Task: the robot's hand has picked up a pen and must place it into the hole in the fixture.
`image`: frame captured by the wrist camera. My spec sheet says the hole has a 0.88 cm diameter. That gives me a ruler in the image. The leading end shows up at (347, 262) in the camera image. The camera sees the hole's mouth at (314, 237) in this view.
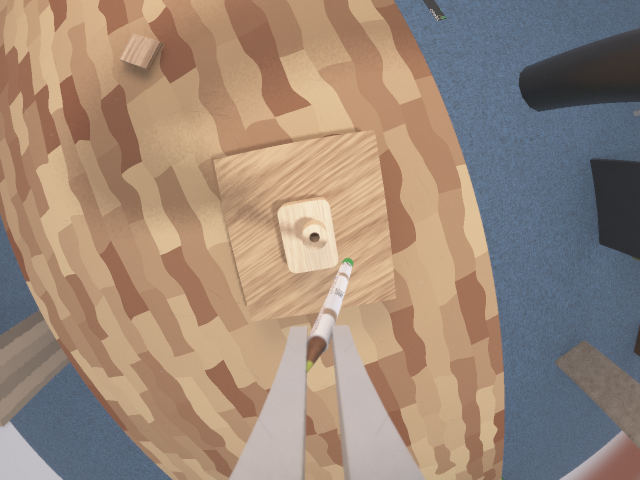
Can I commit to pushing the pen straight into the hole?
No. Swing the pen's back end 12 deg to the right and 3 deg toward the bottom of the picture, pivoting on its leading end. Move the pen 24.4 mm to the left and 11.4 mm toward the top of the picture. Then slide it straight in.

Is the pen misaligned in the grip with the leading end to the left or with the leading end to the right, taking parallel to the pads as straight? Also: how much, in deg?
Right, 12 deg

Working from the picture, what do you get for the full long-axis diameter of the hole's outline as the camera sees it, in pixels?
10 px

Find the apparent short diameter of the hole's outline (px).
10 px

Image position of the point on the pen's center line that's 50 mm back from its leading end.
(339, 284)

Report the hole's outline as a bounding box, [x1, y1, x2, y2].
[309, 232, 319, 242]

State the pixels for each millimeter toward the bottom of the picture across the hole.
1.2

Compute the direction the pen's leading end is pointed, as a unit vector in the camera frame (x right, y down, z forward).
[0.21, -0.18, 0.96]

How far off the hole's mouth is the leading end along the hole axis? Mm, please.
Hard to tell from nearly end-on: roughly 24 to 50 mm. A side view would settle it.

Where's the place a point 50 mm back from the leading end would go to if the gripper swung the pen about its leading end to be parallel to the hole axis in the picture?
(357, 289)

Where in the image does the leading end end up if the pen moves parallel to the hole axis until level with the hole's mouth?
(343, 250)

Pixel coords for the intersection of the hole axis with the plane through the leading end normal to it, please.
(314, 247)
